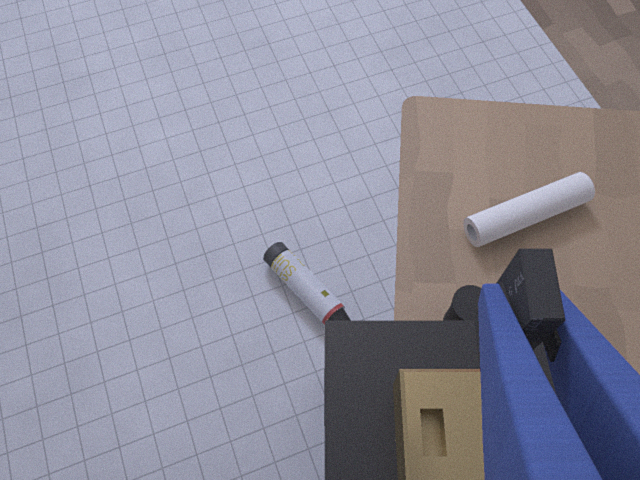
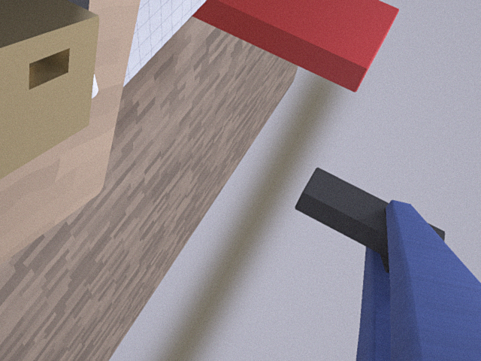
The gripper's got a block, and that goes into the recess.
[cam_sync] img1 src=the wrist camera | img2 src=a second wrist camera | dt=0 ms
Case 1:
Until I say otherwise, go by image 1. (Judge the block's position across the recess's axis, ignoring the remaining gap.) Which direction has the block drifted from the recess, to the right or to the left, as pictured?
It has drifted to the right.
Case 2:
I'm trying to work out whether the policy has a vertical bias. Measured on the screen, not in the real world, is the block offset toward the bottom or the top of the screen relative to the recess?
Top
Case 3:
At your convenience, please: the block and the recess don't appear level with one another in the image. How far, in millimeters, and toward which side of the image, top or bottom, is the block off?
Toward the top, 7.0 mm
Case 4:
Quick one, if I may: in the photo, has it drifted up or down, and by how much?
Up, 7.0 mm
